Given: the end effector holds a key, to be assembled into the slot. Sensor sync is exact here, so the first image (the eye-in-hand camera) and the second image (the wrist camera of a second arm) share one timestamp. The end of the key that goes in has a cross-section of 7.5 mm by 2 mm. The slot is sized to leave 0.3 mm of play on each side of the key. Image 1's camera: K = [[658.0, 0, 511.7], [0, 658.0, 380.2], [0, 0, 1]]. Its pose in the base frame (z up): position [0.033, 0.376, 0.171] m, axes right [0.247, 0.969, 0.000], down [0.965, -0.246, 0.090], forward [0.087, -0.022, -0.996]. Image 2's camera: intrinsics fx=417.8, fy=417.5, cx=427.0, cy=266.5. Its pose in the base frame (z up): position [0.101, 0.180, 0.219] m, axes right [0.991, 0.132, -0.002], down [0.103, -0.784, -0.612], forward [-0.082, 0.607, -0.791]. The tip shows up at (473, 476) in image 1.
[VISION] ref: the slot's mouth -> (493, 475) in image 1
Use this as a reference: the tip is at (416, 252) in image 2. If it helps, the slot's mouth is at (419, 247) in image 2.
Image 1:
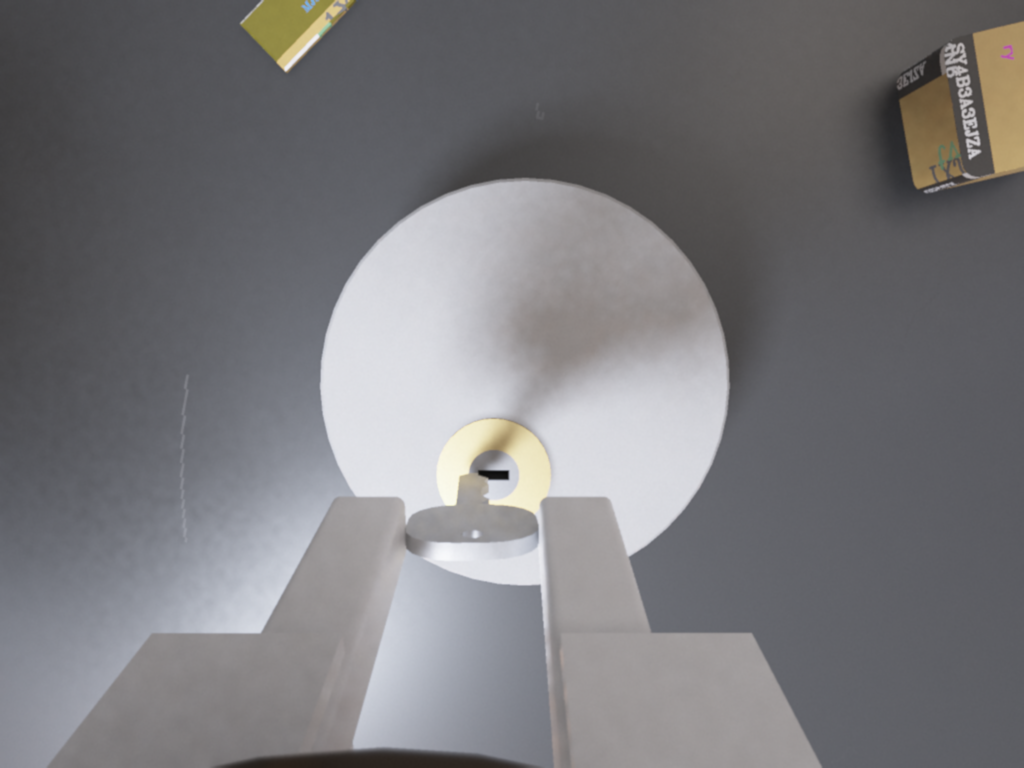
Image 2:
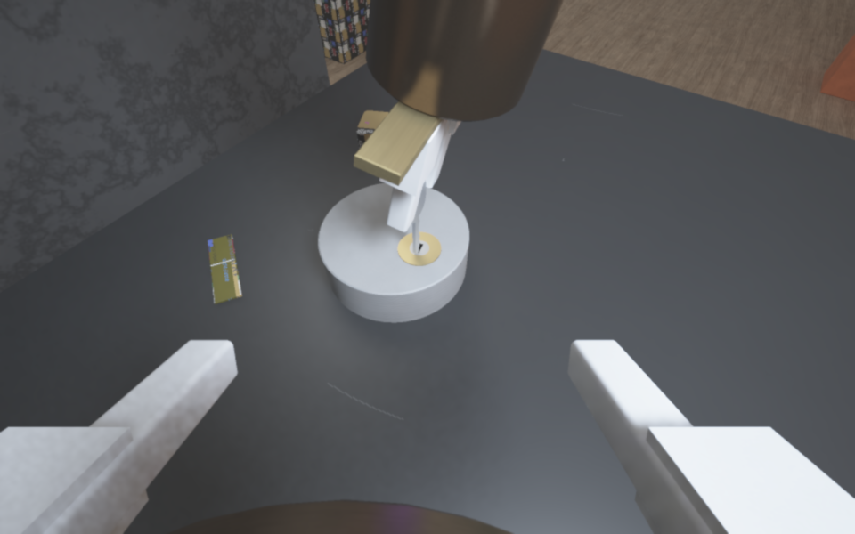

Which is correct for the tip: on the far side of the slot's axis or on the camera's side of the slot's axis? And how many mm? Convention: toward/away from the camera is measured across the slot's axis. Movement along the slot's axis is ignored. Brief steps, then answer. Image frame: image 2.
Image 2: tip at (416, 252), slot at (419, 247)
Image 1: tip at (473, 476), slot at (493, 475)
Let g be the gap along the axis, d the offset away from image 2's camera, and s the offset to the right in image 2
s ≈ -2.0 mm
In image 2 it looks -2.7 mm out along the axis: 0.65 g + 0.76 d = -2.7
In image 1 it looks -5.1 mm across the axis (right is positive): 0.86 d + 0.51 s = -5.1
Solving: g = 1.4 mm, d = -4.7 mm
So: 4.7 mm to the camera's side
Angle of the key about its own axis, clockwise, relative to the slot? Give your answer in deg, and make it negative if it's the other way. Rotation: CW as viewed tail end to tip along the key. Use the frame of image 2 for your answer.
0
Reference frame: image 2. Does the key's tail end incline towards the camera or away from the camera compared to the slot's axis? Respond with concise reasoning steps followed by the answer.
If it were straight, the key would be seen about 40° from end-on
It's seen about 43° from end-on
Its tail end leans 43 - 40 = 3° away from the camera, so its tip points towards the camera
So: away
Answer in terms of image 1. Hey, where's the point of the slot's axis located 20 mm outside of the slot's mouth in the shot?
(491, 495)
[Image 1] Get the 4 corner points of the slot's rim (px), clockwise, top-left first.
(478, 470), (509, 470), (509, 480), (478, 480)
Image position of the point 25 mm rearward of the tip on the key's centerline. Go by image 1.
(473, 502)
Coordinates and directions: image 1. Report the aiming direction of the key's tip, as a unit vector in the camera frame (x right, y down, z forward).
[-0.05, -0.08, 1.00]
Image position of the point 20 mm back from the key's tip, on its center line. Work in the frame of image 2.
(416, 230)
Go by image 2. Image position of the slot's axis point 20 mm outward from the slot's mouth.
(418, 227)
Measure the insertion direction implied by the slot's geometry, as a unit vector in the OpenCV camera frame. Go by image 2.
[0.00, 0.61, 0.79]
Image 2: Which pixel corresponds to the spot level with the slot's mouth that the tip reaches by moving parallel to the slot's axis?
(416, 253)
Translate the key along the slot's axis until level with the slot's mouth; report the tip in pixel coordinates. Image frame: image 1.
(474, 475)
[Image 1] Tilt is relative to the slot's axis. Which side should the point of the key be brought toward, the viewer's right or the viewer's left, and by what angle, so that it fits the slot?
The viewer's right, 3°
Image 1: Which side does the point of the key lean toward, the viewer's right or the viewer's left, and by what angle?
The viewer's left, 3°
